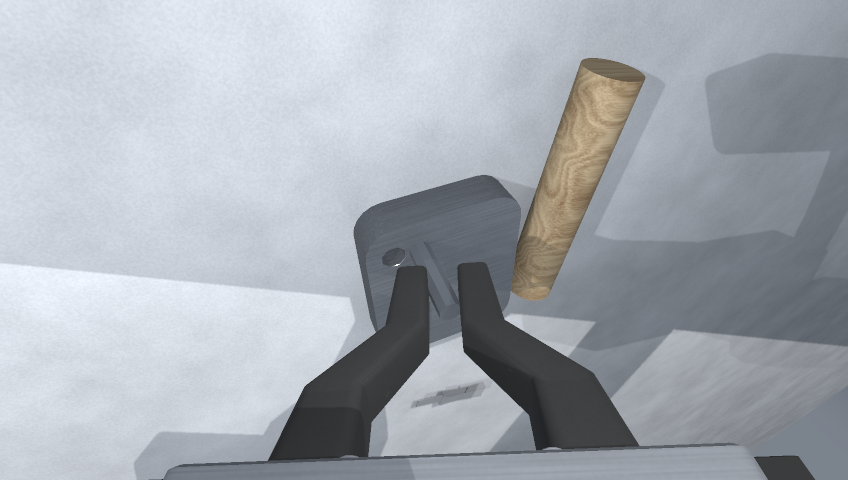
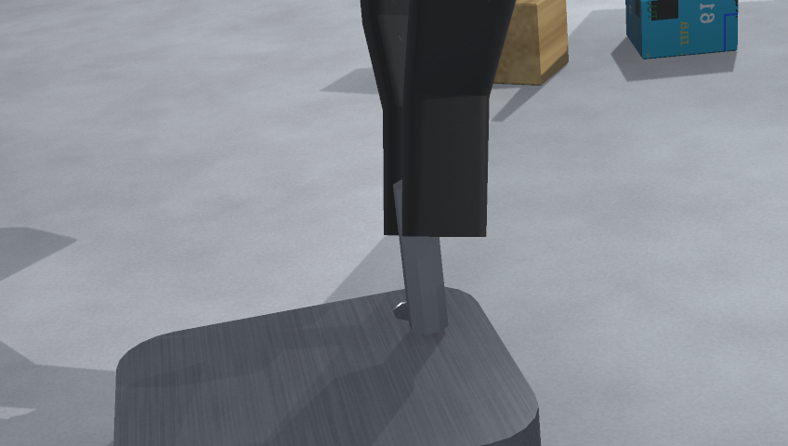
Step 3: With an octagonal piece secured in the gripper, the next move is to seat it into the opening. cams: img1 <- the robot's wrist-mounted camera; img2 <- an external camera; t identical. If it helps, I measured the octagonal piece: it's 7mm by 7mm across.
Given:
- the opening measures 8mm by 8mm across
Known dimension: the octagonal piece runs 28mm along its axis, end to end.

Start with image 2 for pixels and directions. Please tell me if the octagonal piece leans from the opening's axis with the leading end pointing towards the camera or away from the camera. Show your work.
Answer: If it were straight, the octagonal piece would be seen about 62° from end-on
It's seen about 64° from end-on
Its tail end leans 64 - 62 = 2° away from the camera, so its leading end points towards the camera
=> towards
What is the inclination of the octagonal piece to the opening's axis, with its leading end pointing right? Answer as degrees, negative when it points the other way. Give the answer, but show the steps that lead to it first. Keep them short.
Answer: Leading end at (428, 325)
10 mm back along its center line: (423, 277)
If it were straight, that would be at (423, 278)
The difference has a component of 0.3 px left
At about 5.39 px/mm, that's 0.3 / 5.39 = 0.1 mm
Its tail end leans asin(0.1 / 10) = 1° that way, so its leading end points right
=> 1
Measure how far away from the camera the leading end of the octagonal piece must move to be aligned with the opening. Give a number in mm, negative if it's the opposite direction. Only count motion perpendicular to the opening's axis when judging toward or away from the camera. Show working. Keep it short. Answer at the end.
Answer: Image 2: leading end at (428, 325), opening at (414, 310)
Image 1: leading end at (419, 249), opening at (394, 257)
Let g be the gap along the axis, d the offset away from image 2's camera, and s the offset to the right in image 2
s ≈ 2.5 mm
In image 2 it looks -3.2 mm out along the axis: 0.89 g + 0.46 d = -3.2
In image 1 it looks 8.8 mm across the axis (right is positive): -0.91 d + 0.4 s = 8.8
Solving: g = 0.8 mm, d = -8.6 mm
=> 8.6
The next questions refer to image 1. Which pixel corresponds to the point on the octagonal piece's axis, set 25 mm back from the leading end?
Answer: (446, 303)
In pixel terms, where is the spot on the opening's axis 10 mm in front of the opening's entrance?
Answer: (404, 277)
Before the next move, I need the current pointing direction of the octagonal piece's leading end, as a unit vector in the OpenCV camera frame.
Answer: [-0.33, -0.64, 0.69]
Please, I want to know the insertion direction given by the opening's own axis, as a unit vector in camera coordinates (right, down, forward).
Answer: [-0.38, -0.63, 0.68]
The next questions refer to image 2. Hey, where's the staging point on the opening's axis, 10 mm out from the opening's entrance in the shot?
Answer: (409, 264)
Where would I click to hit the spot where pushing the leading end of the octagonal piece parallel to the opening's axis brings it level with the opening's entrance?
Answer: (429, 329)
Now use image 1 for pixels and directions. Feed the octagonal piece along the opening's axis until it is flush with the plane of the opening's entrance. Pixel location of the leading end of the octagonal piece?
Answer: (418, 247)
